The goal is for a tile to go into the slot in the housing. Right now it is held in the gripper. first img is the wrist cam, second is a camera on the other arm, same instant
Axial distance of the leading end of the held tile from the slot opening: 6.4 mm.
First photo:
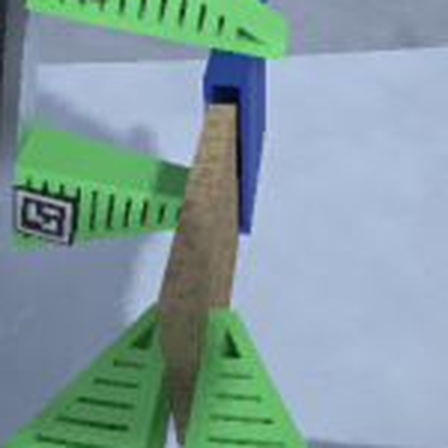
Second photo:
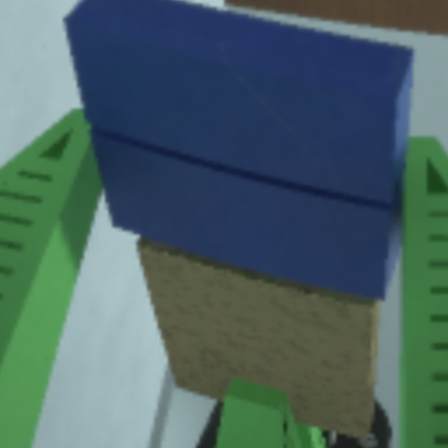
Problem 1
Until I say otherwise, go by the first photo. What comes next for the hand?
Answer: It's lined up and straight, so guide it straight in.
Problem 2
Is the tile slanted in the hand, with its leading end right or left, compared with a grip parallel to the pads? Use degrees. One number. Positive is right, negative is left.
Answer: 0
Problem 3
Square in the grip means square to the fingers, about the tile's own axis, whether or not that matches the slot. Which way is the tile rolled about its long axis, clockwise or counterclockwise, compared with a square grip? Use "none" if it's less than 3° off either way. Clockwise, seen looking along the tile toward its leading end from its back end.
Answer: none
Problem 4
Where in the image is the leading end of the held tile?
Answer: (224, 180)
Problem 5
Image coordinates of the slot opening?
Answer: (227, 162)
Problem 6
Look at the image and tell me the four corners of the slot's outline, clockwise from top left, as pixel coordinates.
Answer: (211, 85), (240, 87), (242, 229), (217, 227)
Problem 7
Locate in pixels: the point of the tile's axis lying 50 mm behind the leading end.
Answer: (189, 357)
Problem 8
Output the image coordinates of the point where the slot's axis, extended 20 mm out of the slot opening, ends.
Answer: (216, 220)
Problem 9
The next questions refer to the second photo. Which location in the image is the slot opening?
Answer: (252, 244)
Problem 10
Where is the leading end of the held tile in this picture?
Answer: (255, 265)
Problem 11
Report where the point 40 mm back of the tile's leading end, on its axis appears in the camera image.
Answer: (268, 371)
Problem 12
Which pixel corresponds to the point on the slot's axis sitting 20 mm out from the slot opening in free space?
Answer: (260, 306)
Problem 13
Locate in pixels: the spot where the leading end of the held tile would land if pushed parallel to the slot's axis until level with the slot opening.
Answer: (252, 244)
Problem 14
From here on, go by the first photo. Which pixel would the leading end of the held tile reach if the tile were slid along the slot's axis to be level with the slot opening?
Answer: (227, 162)
